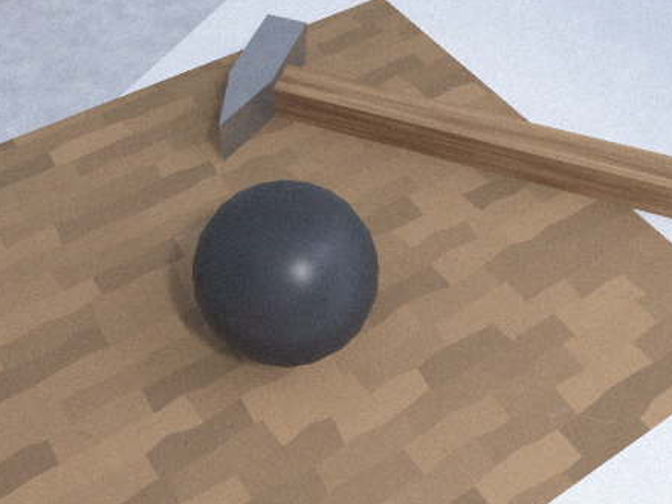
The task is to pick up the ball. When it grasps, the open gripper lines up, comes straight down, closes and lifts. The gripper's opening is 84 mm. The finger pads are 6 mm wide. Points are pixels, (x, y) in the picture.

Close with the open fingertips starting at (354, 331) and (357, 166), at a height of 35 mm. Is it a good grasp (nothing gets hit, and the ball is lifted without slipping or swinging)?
No
